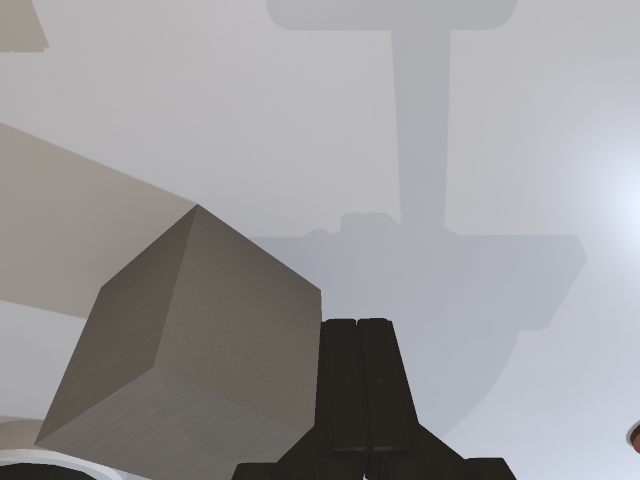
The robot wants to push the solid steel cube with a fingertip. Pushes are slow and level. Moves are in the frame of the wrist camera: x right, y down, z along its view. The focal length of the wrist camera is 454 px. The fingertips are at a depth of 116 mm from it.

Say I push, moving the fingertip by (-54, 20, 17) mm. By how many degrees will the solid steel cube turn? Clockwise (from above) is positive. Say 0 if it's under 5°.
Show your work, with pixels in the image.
The push goes from (354, 337) to (166, 394).
In the image, it goes mostly left.
The center of mass is at (199, 355). Projected to the push's height, it's at (186, 425).
The push's line passes above the center of mass.
Pushing left, above the center of mass, turns it counterclockwise.
Answer: -28

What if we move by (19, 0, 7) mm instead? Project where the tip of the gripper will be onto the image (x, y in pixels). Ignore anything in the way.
(421, 332)

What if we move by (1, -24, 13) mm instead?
(354, 244)

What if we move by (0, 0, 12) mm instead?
(351, 328)
